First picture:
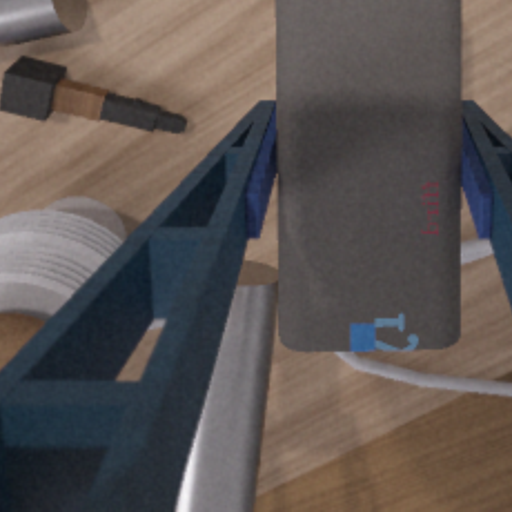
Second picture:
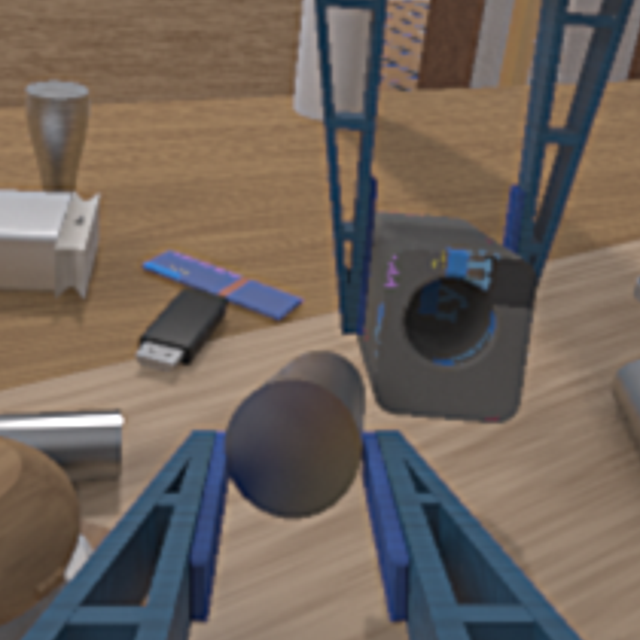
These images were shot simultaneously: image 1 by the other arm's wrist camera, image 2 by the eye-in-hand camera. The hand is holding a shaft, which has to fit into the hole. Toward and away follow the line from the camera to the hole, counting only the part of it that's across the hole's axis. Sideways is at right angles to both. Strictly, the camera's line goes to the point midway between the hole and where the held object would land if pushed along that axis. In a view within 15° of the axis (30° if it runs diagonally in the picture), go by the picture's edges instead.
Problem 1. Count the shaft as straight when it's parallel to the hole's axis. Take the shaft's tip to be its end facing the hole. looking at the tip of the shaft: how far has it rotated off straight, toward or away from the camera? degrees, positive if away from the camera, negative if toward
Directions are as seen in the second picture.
+13°

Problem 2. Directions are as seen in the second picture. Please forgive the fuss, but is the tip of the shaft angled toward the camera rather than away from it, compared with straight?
No

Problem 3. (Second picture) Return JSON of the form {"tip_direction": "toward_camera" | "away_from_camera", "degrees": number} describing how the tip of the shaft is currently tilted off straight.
{"tip_direction": "away_from_camera", "degrees": 13}

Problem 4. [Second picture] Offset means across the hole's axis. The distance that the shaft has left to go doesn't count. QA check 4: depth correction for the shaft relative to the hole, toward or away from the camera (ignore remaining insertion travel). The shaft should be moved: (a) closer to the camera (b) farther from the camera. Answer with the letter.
a

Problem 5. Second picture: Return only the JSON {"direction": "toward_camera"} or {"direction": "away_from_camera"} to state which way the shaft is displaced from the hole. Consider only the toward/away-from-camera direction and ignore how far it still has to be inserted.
{"direction": "away_from_camera"}

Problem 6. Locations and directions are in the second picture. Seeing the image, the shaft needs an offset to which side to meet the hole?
The right

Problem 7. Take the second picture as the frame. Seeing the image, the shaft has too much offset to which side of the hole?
The left

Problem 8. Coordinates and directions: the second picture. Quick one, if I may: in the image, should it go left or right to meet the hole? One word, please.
right
